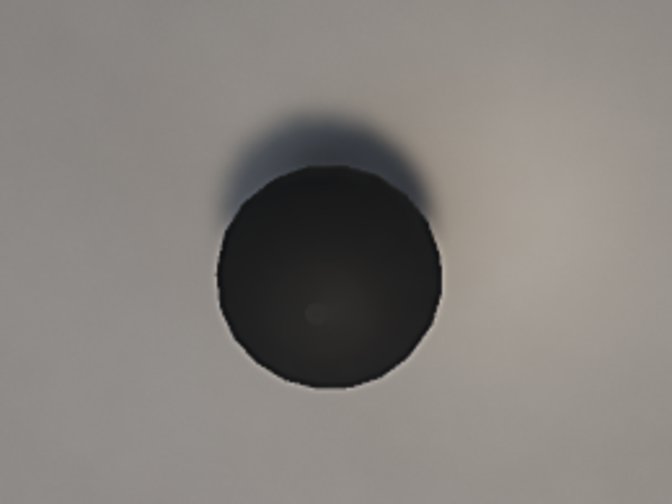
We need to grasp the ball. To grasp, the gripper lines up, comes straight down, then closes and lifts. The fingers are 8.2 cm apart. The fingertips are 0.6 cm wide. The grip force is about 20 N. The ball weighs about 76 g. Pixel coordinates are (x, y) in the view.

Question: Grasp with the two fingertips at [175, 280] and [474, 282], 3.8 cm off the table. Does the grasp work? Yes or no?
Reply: Yes
